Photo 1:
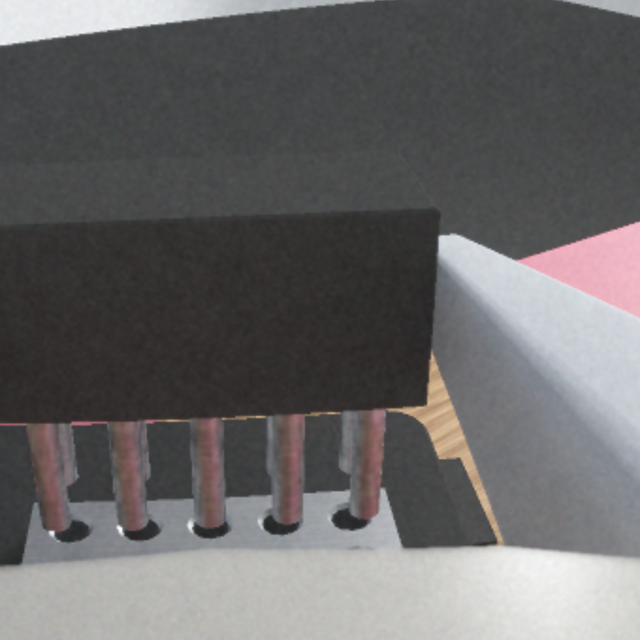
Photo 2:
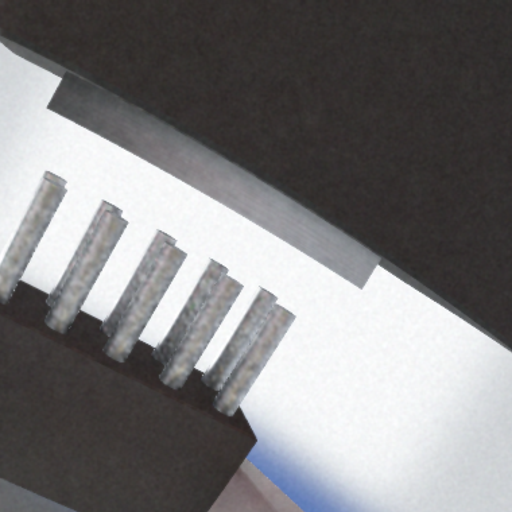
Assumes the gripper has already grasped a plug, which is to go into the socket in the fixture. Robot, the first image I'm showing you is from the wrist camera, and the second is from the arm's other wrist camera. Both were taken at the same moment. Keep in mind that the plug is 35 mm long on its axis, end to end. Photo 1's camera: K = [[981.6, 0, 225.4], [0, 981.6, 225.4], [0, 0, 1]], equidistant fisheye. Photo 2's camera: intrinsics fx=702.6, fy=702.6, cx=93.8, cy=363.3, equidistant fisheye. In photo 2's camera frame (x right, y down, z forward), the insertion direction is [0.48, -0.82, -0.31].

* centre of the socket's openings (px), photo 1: [211, 546]
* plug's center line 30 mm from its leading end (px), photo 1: [198, 234]
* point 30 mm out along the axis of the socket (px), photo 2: [83, 392]
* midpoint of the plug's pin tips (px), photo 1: [209, 495]
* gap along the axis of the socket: 7.3 mm
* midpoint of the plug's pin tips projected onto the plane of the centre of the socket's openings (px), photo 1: [211, 546]
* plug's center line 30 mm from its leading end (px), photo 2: [58, 435]
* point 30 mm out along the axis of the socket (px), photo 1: [201, 305]
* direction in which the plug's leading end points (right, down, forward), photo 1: [0.03, 0.93, 0.37]
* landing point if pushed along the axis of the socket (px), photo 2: [201, 190]
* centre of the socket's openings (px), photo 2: [201, 190]

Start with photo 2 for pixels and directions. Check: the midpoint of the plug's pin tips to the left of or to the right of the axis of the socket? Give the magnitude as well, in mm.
0.0 mm

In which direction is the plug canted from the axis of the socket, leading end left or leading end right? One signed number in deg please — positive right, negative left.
0
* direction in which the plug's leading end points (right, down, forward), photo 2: [0.48, -0.82, -0.31]
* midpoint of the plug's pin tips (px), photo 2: [171, 241]

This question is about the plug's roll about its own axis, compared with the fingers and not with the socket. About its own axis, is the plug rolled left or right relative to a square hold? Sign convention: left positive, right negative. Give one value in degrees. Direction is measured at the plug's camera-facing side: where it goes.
0

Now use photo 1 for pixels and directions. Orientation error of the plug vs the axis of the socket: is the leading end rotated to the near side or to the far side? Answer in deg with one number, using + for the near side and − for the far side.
0
